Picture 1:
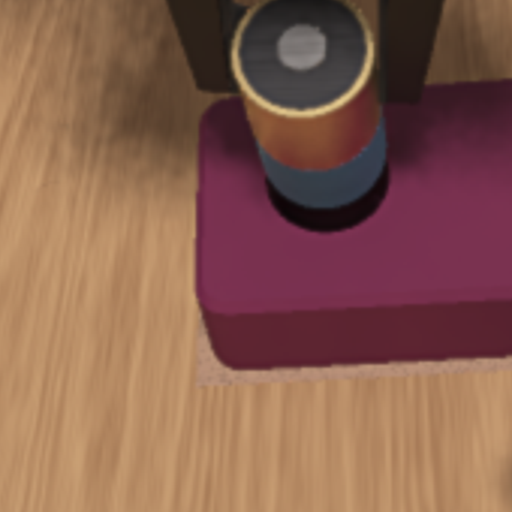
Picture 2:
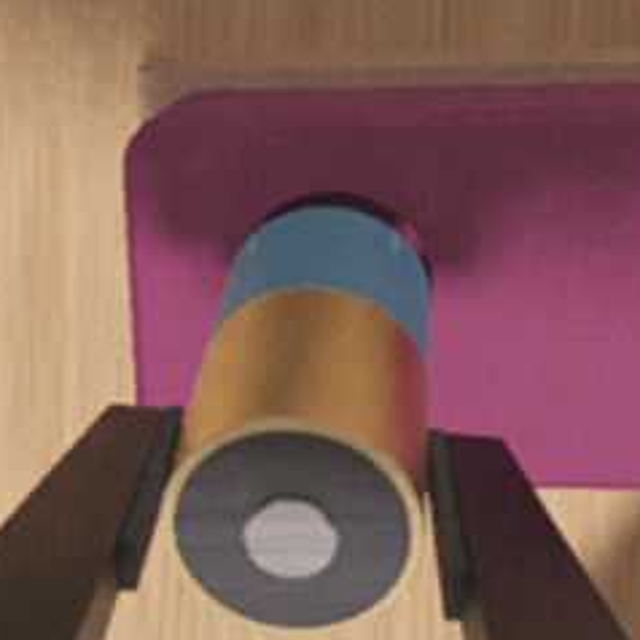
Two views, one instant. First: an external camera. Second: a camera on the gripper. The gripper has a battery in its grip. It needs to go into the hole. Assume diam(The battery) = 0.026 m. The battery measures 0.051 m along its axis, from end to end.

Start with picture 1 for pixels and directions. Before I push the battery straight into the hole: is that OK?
No. Tilt the battery's rear end 12° farther from the camera, pivoting on its tip. Move the battery 0.1 cm closer to the camera. Then push it straight in.
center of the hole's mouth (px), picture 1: (327, 177)
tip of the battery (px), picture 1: (323, 148)
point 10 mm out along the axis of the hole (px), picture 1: (323, 151)
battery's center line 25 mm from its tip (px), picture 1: (313, 102)
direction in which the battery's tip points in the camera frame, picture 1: [0.11, 0.50, 0.86]
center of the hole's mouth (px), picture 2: (333, 287)
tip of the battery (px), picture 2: (328, 300)
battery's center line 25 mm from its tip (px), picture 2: (312, 401)
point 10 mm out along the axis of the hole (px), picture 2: (327, 307)
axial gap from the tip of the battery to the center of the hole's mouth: 1.0 cm
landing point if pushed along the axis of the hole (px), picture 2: (333, 281)
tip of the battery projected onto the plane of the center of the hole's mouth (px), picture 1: (327, 173)

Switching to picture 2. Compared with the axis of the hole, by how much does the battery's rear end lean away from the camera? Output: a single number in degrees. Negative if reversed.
11

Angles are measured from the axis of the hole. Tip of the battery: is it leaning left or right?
Left.

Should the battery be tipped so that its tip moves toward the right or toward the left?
Its tip should move toward the right.
